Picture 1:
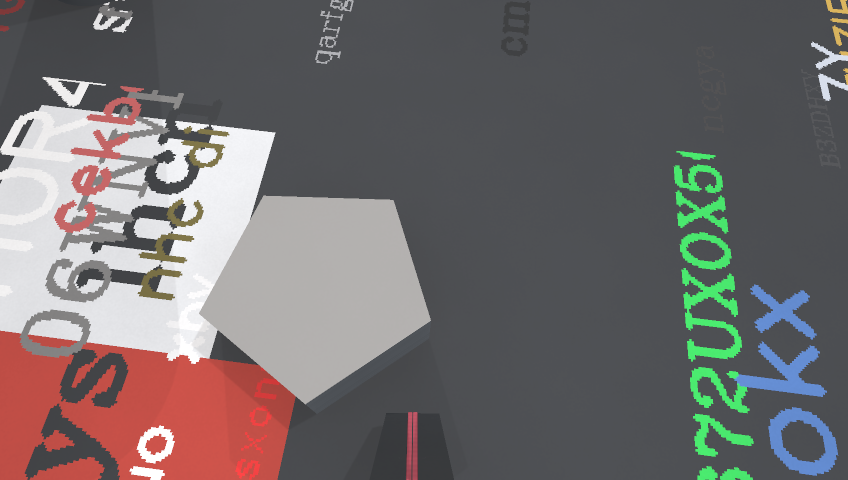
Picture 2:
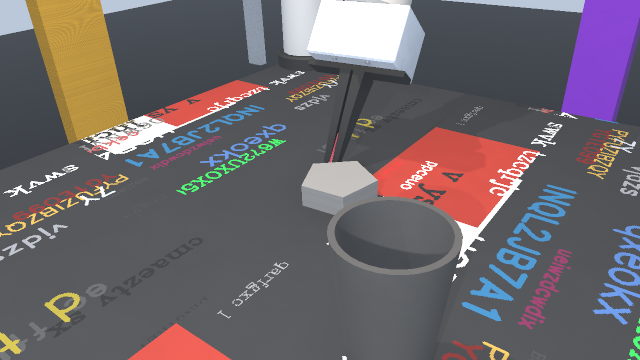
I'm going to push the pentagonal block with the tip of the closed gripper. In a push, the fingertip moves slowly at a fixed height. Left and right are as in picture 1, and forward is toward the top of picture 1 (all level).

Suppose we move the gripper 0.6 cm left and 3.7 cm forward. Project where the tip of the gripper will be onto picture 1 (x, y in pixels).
(393, 295)

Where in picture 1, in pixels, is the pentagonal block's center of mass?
(324, 293)

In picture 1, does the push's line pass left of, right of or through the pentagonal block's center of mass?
Right of it

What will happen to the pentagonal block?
It slides, and turns counterclockwise by about 25° (seen from above).
